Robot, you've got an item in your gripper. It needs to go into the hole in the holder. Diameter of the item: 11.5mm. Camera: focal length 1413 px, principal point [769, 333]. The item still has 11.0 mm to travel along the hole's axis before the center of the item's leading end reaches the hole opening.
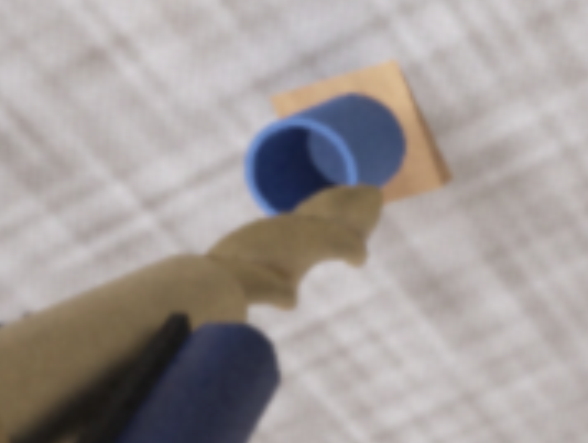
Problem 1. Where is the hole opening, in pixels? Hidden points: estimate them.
[300, 173]
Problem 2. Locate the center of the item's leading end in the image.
[359, 220]
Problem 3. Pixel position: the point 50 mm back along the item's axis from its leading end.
[230, 287]
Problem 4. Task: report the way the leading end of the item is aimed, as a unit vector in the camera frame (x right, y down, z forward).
[0.00, -0.23, 0.97]
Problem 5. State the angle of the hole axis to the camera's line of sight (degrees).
20.9 deg
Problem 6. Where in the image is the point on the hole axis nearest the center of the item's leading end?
[275, 187]
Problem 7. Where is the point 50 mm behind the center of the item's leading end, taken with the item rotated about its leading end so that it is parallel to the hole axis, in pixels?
[231, 314]
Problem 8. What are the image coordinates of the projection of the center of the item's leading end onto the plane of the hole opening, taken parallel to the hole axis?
[379, 205]
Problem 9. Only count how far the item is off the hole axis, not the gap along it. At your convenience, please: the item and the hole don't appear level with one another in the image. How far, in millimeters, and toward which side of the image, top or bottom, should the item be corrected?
Toward the top, 5 mm
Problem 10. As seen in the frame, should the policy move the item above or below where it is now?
Above
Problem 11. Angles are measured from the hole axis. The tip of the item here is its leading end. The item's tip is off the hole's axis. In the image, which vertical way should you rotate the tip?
Up
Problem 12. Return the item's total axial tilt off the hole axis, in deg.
3.4 deg
